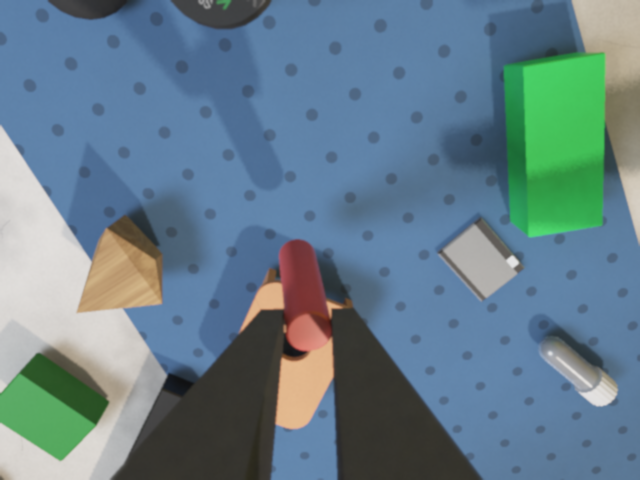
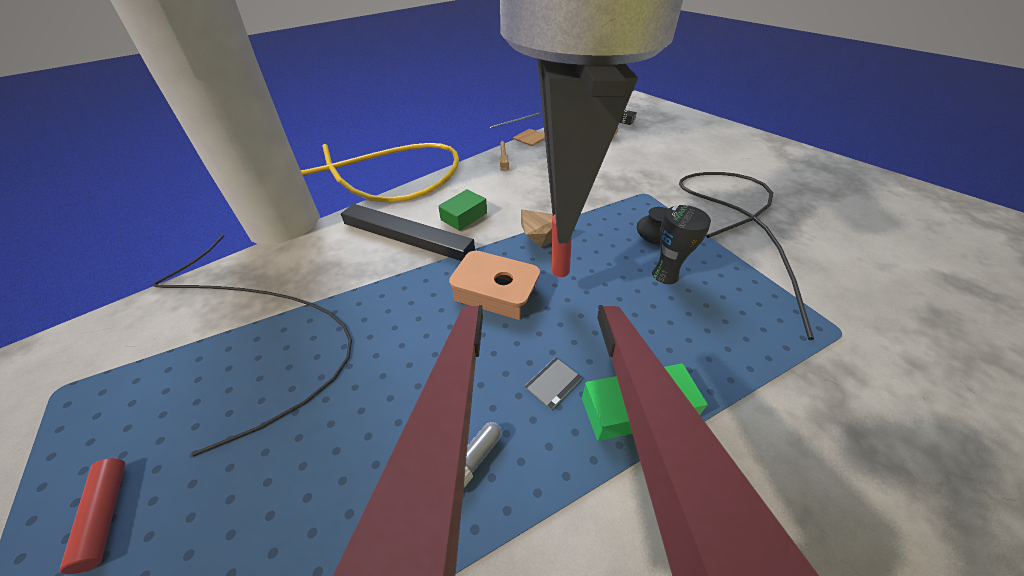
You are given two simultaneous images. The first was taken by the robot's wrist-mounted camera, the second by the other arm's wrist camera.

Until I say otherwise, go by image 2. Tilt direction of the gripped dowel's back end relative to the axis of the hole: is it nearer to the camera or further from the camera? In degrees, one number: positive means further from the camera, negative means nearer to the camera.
-5

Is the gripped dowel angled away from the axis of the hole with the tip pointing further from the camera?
Yes

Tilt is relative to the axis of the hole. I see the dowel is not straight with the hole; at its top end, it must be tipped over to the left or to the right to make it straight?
It must be tipped to the right.

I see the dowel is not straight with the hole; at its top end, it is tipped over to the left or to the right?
It is tipped to the left.

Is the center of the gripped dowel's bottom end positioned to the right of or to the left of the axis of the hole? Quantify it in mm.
41 mm right

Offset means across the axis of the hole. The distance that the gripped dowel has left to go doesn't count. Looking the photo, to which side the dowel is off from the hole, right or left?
Right
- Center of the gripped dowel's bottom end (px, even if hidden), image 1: [297, 254]
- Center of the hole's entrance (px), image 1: [293, 346]
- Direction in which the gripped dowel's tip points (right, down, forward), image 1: [-0.11, -0.40, 0.91]
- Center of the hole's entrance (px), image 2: [503, 278]
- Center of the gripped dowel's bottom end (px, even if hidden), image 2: [560, 271]
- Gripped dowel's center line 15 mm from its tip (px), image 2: [561, 256]
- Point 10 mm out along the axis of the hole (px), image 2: [503, 268]
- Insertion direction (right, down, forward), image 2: [0.01, 0.69, 0.72]
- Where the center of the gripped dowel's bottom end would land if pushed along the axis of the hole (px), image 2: [560, 278]
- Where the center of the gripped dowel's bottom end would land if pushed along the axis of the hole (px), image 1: [297, 248]
